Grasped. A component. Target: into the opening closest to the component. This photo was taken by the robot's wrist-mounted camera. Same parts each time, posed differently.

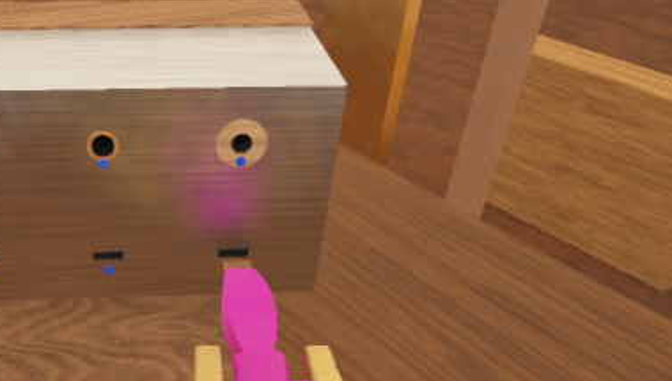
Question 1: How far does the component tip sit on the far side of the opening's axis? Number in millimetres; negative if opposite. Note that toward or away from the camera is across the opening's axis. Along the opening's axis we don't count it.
0

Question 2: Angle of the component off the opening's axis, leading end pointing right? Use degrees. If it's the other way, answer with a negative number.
0

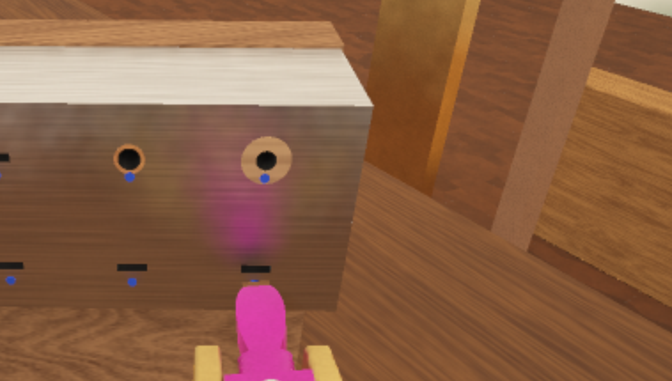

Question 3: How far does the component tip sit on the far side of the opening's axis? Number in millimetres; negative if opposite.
2

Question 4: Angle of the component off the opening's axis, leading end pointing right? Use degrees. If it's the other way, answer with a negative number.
0

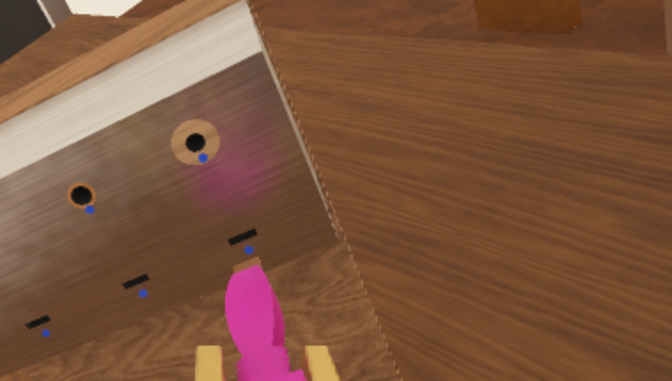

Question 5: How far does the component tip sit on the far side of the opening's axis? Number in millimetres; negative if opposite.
0

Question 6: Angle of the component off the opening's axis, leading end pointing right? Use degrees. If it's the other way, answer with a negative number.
0

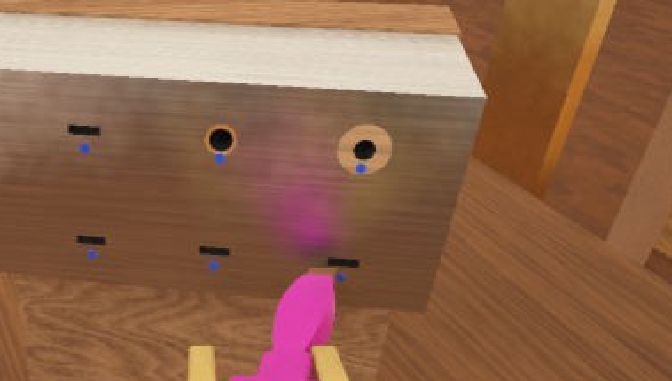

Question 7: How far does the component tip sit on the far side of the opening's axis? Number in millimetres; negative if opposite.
1

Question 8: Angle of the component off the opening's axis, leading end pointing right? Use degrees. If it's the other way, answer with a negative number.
11

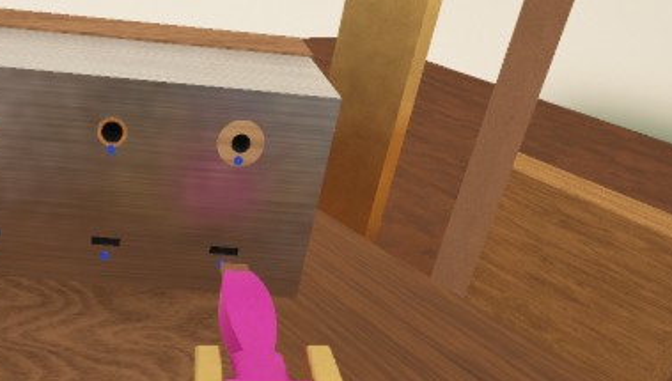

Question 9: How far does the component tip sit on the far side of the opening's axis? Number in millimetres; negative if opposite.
-2

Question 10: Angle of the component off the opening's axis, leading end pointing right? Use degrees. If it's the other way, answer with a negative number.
-1

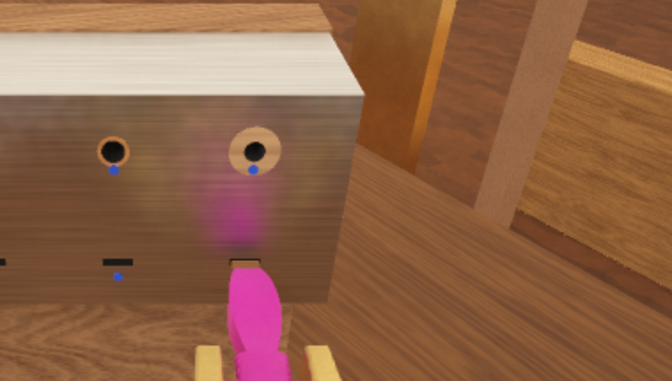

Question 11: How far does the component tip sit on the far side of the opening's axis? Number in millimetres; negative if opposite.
0

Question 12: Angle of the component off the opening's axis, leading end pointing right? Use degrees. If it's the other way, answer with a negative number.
0

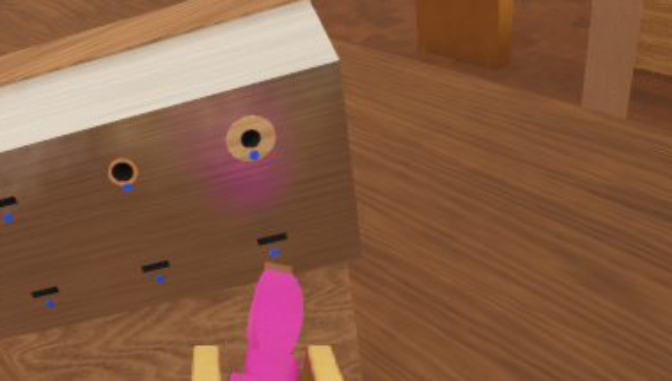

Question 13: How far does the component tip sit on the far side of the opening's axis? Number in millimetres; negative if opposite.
0

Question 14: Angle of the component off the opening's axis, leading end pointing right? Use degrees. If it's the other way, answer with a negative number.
8
